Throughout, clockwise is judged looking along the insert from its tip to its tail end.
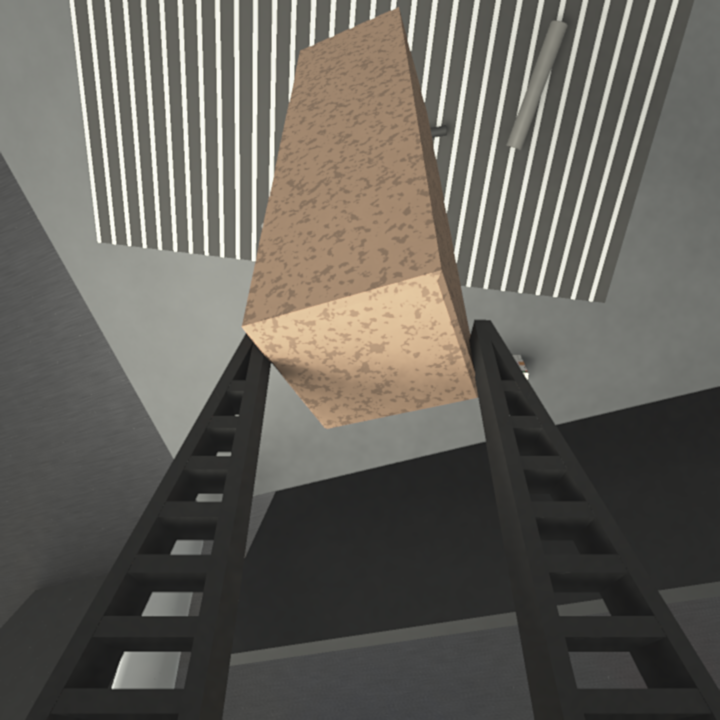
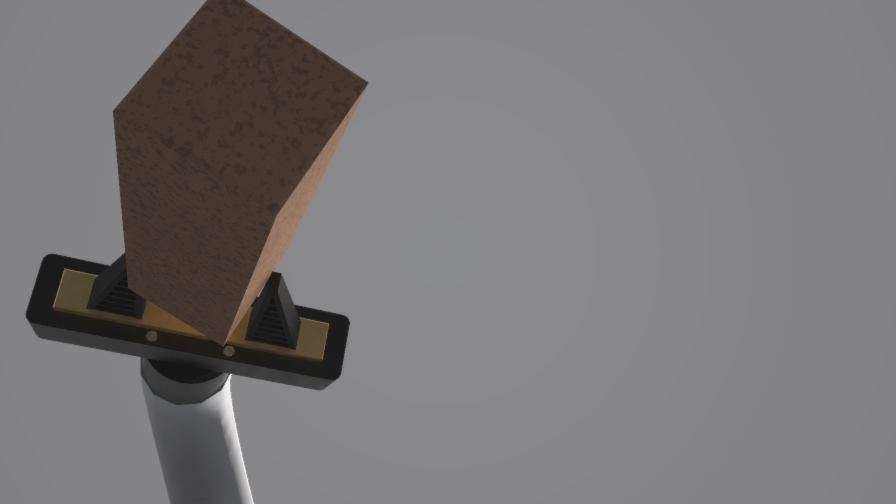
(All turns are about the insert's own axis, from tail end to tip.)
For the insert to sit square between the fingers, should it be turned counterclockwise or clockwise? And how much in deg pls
21° counterclockwise
